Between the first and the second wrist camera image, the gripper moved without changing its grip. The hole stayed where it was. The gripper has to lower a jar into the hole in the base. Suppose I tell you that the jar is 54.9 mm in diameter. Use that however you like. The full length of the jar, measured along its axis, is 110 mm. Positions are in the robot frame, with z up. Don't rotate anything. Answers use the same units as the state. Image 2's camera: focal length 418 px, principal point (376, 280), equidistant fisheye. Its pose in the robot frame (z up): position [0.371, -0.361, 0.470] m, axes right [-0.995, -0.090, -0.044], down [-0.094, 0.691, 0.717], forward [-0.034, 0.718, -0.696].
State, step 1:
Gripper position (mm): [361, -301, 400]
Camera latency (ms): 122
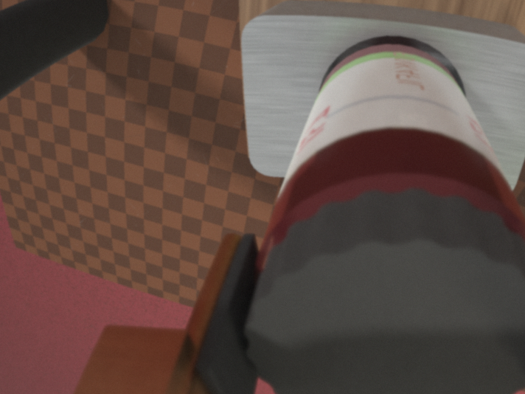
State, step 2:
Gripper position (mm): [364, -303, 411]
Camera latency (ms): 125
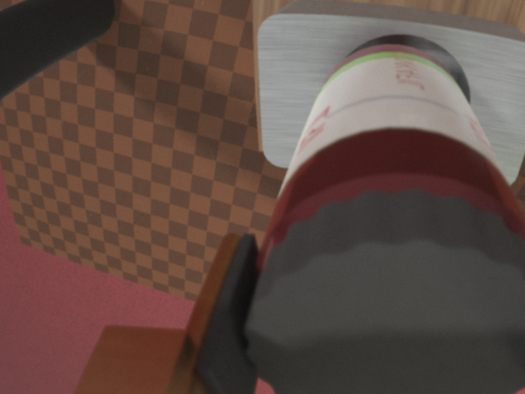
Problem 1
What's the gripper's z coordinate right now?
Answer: 411 mm
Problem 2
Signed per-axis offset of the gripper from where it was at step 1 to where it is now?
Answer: [3, -2, 11]
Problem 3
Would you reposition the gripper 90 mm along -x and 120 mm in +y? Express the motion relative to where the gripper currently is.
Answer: [-90, 120, 0]
